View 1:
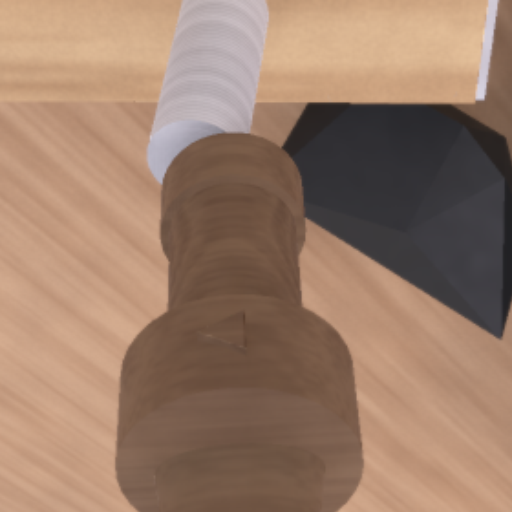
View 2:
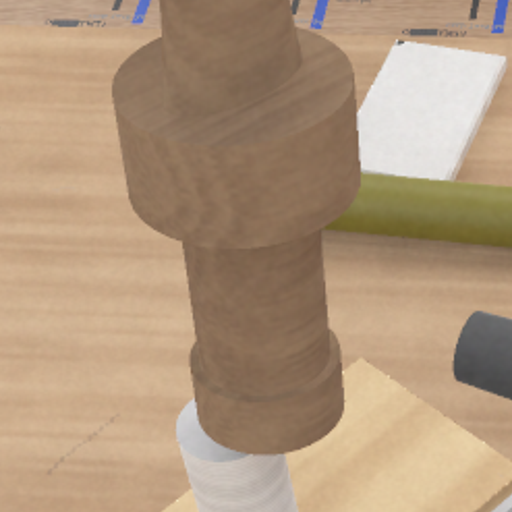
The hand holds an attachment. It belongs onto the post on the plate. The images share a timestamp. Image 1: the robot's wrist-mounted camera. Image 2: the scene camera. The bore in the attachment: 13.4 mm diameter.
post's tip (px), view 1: x=195, y=161
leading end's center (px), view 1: x=231, y=192
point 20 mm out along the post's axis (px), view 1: x=171, y=276
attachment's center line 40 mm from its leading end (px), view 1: x=238, y=431
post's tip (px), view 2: x=226, y=423
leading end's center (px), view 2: x=271, y=408
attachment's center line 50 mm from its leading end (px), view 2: x=229, y=43
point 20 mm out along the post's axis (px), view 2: x=196, y=308
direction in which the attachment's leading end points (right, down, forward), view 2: [-0.01, 0.73, 0.68]
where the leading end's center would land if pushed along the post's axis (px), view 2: x=273, y=416
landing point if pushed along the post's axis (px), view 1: x=233, y=184

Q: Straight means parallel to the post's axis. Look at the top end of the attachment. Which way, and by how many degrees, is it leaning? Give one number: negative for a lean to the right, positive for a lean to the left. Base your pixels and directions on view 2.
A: -5.0°

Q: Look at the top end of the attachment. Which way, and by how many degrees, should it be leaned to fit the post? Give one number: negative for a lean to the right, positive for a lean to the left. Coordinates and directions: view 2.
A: +5.0°

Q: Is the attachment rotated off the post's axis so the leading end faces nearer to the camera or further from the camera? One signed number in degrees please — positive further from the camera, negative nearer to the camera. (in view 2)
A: -7.4

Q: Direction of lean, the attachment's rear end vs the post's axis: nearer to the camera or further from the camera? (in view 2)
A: further

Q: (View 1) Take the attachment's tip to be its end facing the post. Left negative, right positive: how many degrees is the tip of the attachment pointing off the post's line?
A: -7.1°

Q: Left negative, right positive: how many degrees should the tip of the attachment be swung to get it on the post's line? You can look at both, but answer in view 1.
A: 7.1°
